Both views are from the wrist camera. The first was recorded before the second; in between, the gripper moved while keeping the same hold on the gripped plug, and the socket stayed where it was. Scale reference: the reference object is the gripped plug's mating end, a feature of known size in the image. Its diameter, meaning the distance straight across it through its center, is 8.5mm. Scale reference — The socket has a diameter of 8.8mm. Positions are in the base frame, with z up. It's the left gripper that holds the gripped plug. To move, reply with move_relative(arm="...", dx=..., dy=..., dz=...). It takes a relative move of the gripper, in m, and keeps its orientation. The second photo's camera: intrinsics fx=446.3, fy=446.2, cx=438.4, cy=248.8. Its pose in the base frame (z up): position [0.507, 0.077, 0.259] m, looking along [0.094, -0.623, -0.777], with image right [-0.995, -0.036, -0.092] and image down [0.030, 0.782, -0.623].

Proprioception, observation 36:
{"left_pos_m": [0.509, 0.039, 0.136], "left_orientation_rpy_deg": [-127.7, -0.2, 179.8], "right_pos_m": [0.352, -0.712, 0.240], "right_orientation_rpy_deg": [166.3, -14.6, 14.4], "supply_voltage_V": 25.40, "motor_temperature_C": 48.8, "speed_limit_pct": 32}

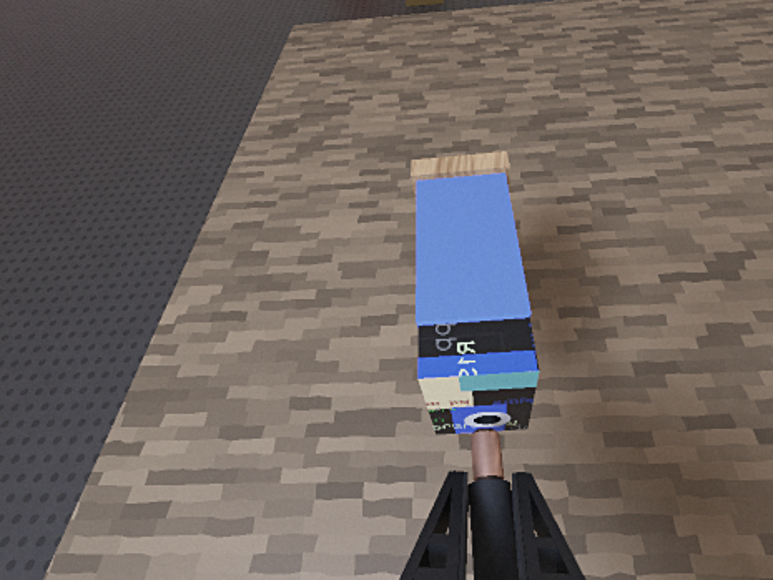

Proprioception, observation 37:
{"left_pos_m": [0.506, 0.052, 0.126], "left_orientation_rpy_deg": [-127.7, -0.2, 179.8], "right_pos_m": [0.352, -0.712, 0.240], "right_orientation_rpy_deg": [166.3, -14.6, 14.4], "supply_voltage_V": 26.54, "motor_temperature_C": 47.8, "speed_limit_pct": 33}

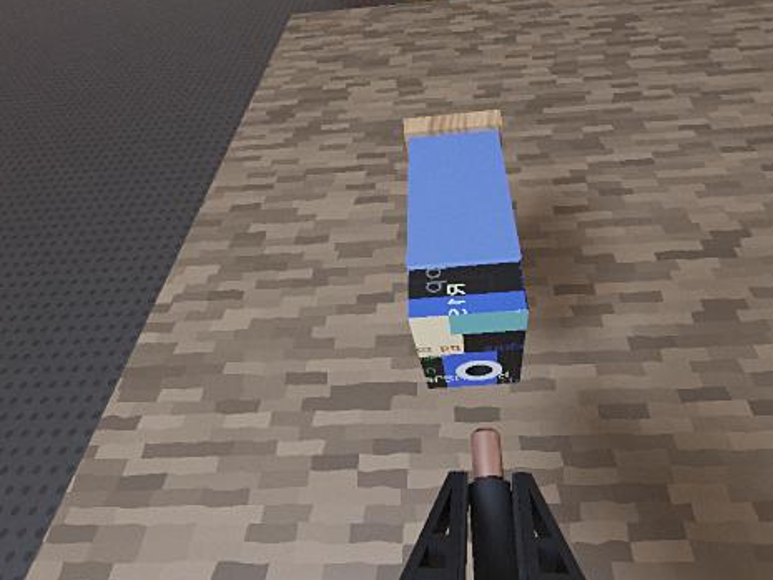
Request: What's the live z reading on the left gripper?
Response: 0.126
